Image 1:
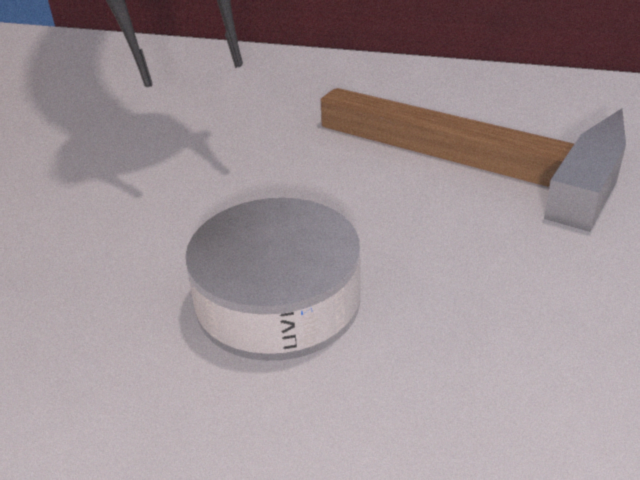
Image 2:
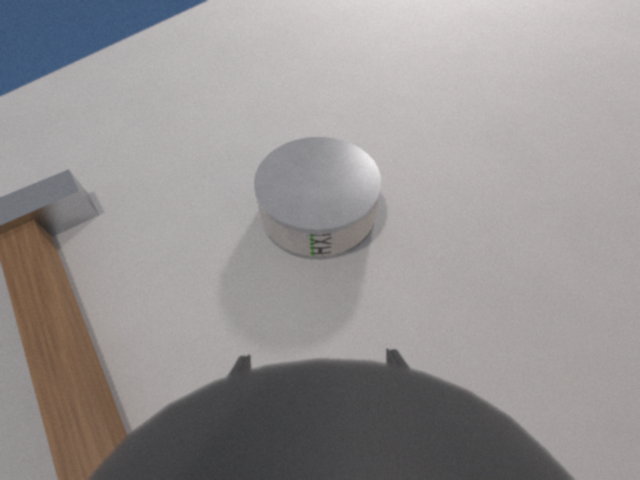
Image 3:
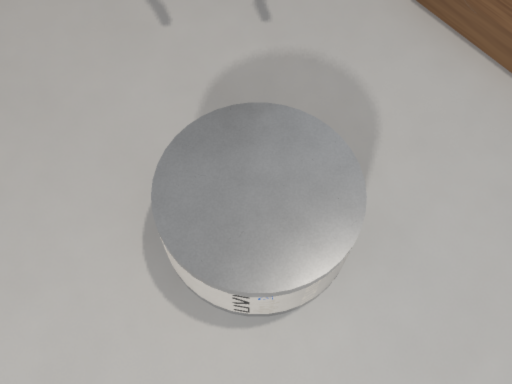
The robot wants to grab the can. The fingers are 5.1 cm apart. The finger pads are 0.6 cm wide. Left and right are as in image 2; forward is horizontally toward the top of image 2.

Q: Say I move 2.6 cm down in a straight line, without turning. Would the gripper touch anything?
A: No.
